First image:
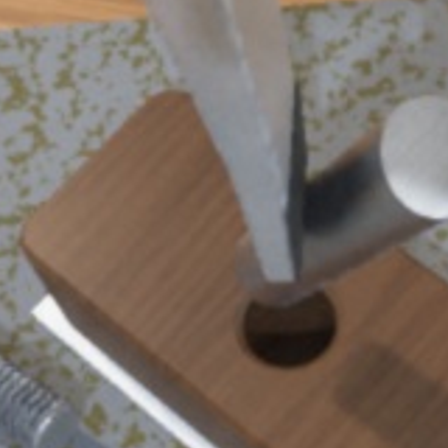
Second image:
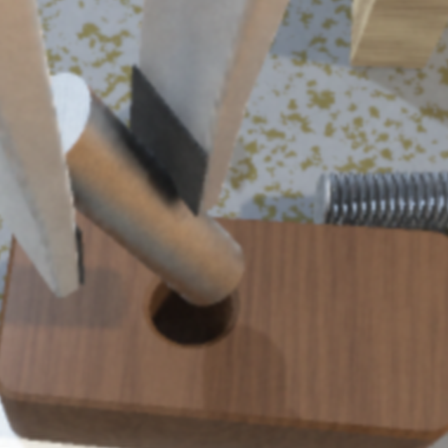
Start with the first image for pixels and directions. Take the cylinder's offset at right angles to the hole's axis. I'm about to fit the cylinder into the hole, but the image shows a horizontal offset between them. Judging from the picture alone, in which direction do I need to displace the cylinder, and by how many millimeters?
Right, 0.9 mm.
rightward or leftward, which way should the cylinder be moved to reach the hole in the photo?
rightward
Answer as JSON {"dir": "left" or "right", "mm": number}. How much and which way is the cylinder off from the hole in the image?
{"dir": "left", "mm": 0.9}
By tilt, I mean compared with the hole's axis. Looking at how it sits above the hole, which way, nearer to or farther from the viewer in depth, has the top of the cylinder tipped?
Toward the viewer
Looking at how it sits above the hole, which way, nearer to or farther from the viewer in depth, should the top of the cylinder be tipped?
Away from the viewer
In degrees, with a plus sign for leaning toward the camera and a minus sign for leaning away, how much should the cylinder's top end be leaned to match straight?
-22°
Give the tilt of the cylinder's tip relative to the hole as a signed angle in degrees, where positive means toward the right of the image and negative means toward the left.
-22°
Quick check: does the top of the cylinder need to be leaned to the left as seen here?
Yes.
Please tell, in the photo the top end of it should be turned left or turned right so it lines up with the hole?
left
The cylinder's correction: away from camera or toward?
Toward the camera.
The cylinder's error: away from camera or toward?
Away from the camera.
